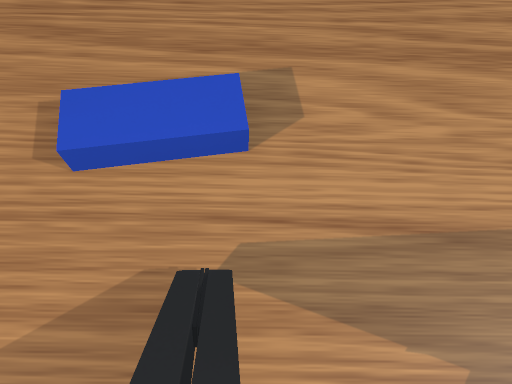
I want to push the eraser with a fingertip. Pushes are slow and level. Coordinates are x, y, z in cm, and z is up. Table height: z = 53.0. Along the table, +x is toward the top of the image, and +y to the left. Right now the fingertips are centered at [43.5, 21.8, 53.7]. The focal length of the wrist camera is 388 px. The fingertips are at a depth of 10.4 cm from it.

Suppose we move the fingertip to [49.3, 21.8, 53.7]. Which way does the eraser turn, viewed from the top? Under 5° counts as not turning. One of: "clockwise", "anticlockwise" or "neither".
anticlockwise

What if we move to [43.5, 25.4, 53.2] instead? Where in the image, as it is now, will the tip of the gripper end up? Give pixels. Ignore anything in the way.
[77, 281]

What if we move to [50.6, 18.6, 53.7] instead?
[306, 75]
